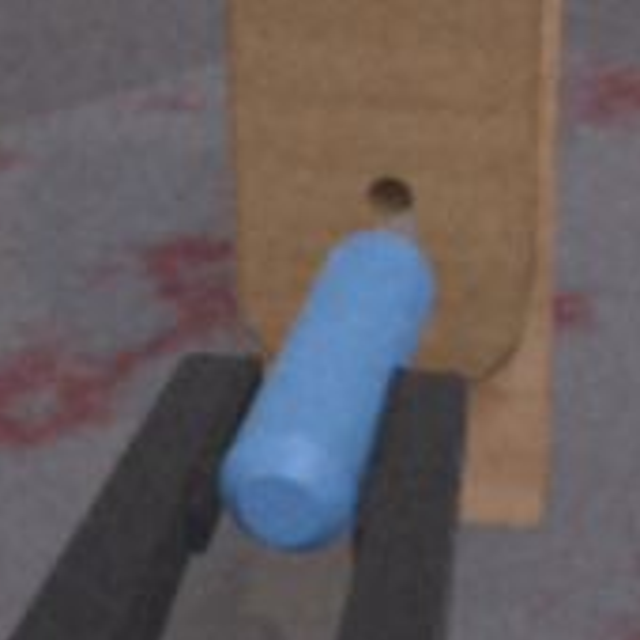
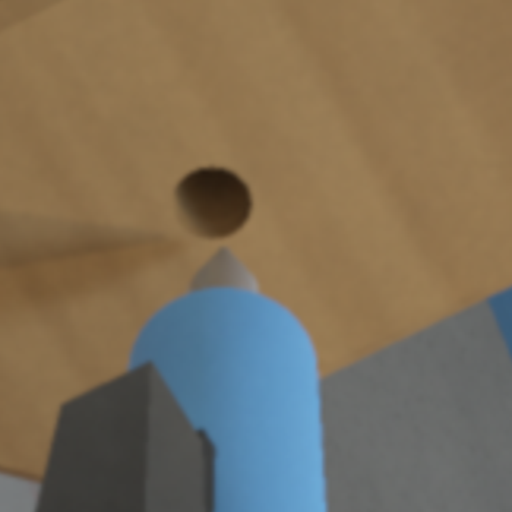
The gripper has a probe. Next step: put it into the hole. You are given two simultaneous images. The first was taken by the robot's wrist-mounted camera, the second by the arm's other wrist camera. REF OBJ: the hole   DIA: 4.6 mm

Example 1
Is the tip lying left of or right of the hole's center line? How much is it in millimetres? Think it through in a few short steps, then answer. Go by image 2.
Tip at (223, 250), hole at (212, 203)
Gap along the axis ≈ 2.1 mm
Pushed straight in, it lands at (224, 234)
Its miss has a component of 13.1 px right
Scale that way ≈ 17.41 px/mm
Offset = 13.1 / 17.41 = 0.8 mm
Answer: Right, 0.8 mm
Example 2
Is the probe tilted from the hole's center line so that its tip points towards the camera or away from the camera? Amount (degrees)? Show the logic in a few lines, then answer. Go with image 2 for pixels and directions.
Tip at (223, 250)
20 mm back along its center line: (222, 412)
If it were straight, that would be at (218, 429)
The difference has a component of 17.1 px towards the camera
At about 17.55 px/mm, that's 17.1 / 17.55 = 1.0 mm
Its rear end leans asin(1.0 / 20) = 3° that way, so its tip points away from the camera
Answer: Away, 3 deg
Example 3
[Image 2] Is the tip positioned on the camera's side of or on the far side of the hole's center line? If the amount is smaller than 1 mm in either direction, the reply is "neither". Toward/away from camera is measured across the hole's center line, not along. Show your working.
Image 2: tip at (223, 250), hole at (212, 203)
Image 1: tip at (408, 212), hole at (390, 198)
Let g be the gap along the axis, d the offset away from image 2's camera, and s the offset to the right in image 2
s ≈ 0.7 mm
In image 2 it looks 2.7 mm out along the axis: 0.43 g + 0.9 d = 2.7
In image 1 it looks 2.1 mm across the axis (right is positive): 0.97 d + 0.22 s = 2.1
Solving: g = 2.1 mm, d = 2.0 mm
Answer: Far side
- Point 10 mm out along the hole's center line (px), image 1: (374, 243)
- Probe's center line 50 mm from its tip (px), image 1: (288, 491)
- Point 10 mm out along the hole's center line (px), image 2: (209, 283)
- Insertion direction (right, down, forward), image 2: [-0.03, -0.32, 0.95]
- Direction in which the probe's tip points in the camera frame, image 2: [-0.03, -0.28, 0.96]
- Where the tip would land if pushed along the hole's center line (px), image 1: (411, 202)
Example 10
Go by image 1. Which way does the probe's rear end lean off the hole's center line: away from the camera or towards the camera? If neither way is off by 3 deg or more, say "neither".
neither
